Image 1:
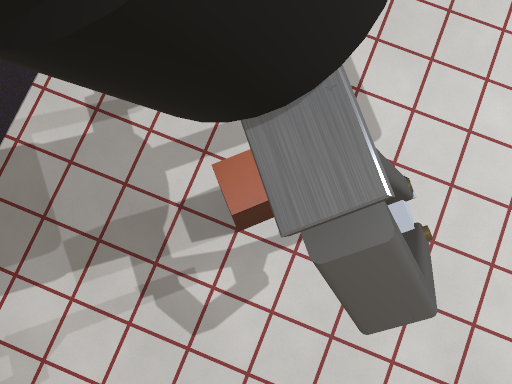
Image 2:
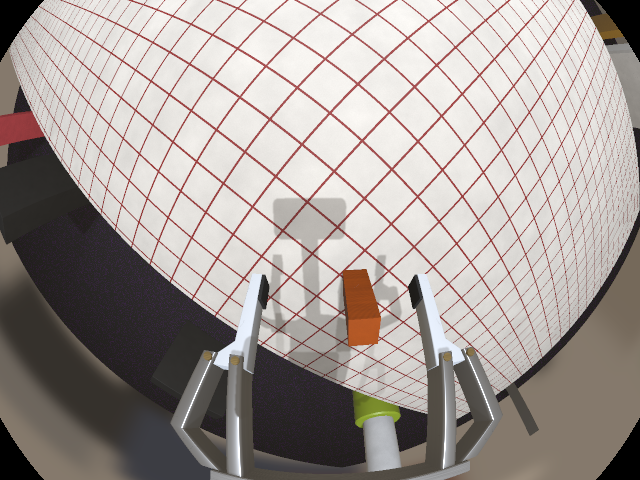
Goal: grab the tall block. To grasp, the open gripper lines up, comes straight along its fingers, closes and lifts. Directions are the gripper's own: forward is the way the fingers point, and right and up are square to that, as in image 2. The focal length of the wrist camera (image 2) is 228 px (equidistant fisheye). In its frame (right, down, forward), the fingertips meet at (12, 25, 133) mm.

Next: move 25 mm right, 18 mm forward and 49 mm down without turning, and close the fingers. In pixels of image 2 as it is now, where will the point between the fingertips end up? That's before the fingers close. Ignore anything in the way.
(366, 293)

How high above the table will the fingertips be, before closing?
43 mm

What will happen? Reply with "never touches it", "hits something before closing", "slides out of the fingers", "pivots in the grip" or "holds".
holds
